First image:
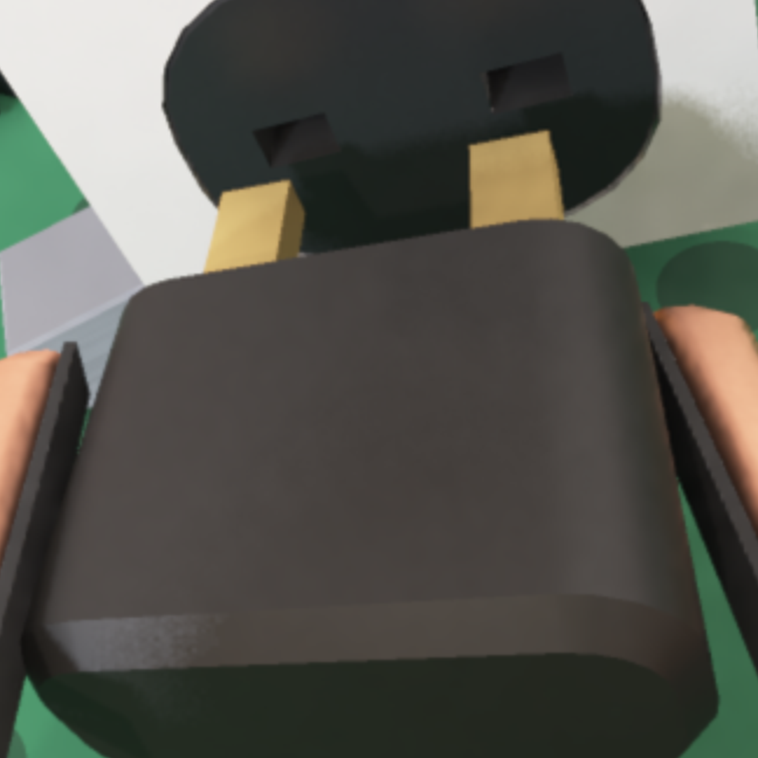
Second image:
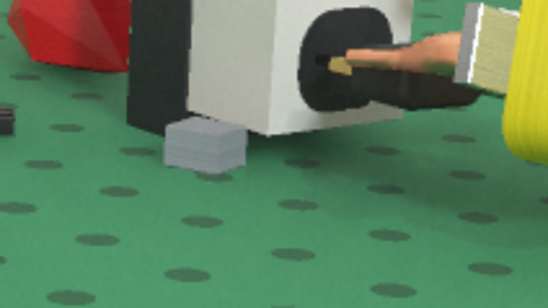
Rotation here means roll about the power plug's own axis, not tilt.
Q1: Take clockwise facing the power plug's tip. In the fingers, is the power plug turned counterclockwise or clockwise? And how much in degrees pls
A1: Clockwise, 15°

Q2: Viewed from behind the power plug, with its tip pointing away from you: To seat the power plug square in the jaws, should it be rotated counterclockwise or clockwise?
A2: Clockwise

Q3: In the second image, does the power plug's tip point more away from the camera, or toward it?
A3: Away

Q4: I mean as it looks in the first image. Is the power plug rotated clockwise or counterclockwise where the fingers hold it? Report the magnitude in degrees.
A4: Counterclockwise, 15°

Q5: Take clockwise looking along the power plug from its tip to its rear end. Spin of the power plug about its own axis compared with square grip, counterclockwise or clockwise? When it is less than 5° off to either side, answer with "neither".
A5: Clockwise
